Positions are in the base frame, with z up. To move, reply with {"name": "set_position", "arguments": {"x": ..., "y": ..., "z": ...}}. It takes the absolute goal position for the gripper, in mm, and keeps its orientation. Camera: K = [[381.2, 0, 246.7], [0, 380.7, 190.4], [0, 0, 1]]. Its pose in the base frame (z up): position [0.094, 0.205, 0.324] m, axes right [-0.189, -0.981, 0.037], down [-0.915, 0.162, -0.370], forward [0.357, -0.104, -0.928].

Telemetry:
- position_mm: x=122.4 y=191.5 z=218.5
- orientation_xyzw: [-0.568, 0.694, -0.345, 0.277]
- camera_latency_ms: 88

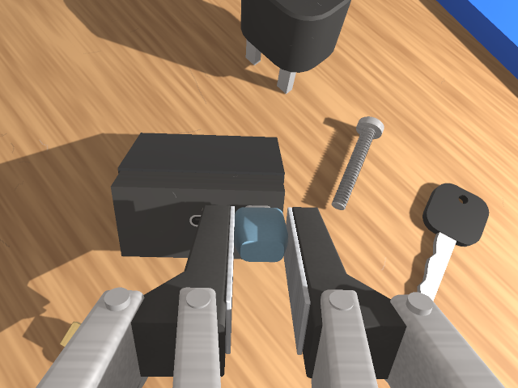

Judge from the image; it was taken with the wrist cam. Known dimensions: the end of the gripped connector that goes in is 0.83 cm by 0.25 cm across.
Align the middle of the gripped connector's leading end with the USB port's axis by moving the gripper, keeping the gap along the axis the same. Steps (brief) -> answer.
Now at x=122.4 y=191.5 z=218.5
Move by x=-0.7 y=17.4 z=-5.3
x: 122.4 - 0.7 = 121.7
y: 191.5 + 17.4 = 208.9
z: 218.5 - 5.3 = 213.2
Answer: {"name": "set_position", "arguments": {"x": 121.7, "y": 208.9, "z": 213.2}}
